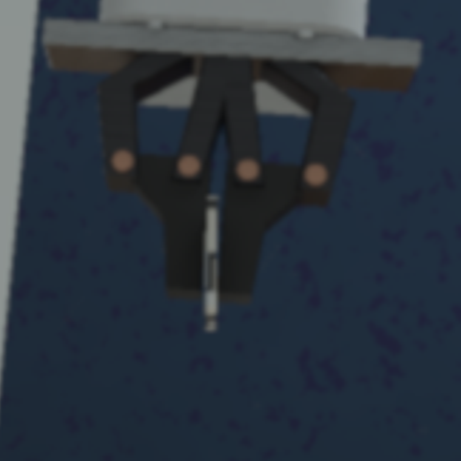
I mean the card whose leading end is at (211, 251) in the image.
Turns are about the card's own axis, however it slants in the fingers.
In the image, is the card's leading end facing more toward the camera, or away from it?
toward
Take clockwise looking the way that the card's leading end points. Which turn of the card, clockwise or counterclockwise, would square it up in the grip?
counterclockwise
